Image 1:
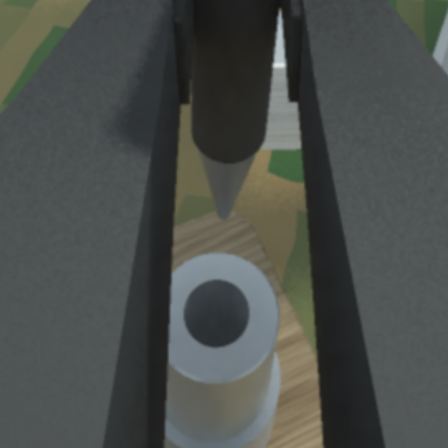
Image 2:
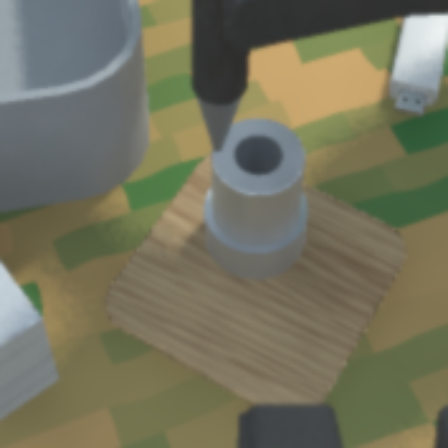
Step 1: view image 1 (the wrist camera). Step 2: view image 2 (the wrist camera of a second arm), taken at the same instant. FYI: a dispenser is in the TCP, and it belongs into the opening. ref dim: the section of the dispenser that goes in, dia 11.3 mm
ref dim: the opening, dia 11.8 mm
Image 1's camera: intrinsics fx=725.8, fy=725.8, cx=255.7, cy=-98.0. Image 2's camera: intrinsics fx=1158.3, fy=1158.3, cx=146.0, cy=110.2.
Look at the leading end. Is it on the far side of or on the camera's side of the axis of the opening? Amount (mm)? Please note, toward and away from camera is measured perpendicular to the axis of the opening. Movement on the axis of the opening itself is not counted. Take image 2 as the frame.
7 mm to the camera's side

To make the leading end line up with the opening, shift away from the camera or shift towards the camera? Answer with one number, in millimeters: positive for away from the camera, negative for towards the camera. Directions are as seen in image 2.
7

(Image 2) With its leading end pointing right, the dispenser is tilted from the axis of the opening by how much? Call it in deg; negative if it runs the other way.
-1.0

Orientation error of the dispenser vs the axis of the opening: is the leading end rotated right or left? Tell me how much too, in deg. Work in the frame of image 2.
1.0° left
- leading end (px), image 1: [223, 214]
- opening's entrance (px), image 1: [216, 312]
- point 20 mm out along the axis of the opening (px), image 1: [220, 249]
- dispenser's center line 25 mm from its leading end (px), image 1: [228, 127]
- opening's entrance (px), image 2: [258, 154]
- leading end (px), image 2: [217, 148]
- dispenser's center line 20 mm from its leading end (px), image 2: [219, 94]
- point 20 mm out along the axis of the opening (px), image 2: [260, 104]
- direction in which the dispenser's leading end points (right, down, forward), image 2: [0.03, 0.61, 0.79]
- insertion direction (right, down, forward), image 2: [0.05, 0.60, 0.80]
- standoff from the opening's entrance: 12 mm
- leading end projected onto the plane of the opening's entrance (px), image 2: [217, 176]
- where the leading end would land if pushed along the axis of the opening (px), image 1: [221, 249]
